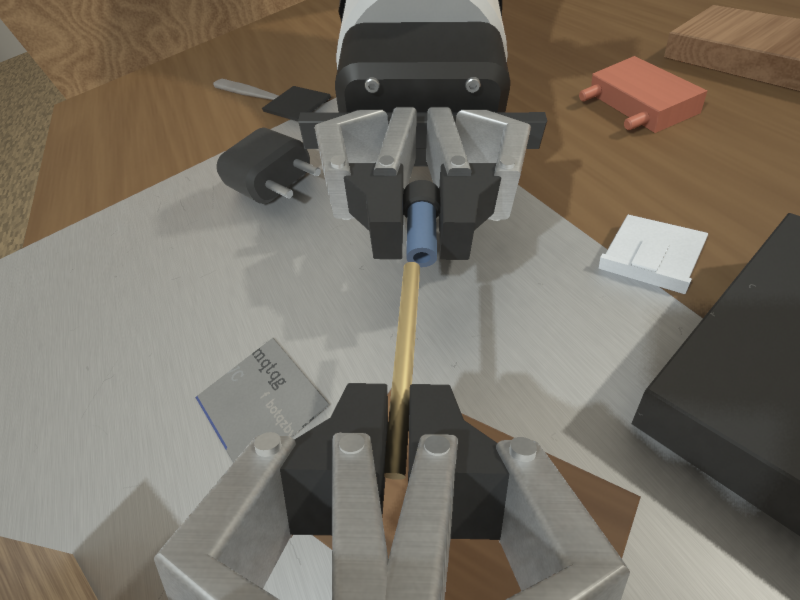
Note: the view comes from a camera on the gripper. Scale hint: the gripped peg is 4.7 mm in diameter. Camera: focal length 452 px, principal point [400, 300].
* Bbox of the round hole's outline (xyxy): [413, 252, 430, 263]
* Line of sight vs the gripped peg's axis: 49°
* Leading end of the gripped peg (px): [411, 267]
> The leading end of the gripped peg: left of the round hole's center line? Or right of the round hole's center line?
Left
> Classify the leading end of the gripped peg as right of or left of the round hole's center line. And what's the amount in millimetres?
Left, 3 mm
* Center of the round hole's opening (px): [421, 257]
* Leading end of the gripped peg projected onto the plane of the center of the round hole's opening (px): [412, 254]
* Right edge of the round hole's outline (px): [430, 257]
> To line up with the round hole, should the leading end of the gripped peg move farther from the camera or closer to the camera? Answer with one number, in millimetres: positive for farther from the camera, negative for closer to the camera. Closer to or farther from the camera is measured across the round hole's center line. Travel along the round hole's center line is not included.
1
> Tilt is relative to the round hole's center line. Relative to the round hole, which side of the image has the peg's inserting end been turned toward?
Right
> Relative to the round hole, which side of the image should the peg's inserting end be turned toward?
Left
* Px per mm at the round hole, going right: 3.4
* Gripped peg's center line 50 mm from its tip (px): [397, 441]
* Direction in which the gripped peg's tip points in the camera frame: [0.08, -0.80, 0.60]
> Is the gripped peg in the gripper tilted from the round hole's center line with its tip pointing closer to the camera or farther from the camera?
Farther
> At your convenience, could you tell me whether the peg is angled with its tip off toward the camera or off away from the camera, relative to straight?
Away
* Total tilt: 4°
